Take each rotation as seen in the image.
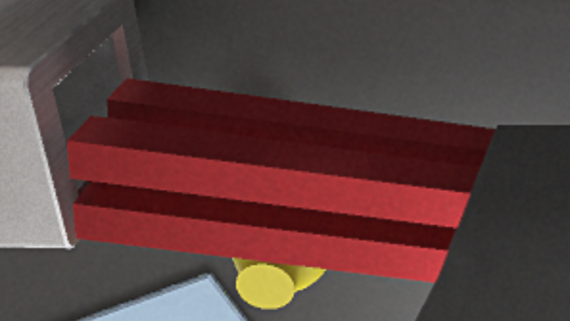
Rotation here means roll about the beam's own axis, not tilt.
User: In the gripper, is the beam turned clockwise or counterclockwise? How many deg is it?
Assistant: counterclockwise, 11.0°

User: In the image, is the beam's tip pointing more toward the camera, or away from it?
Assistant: away
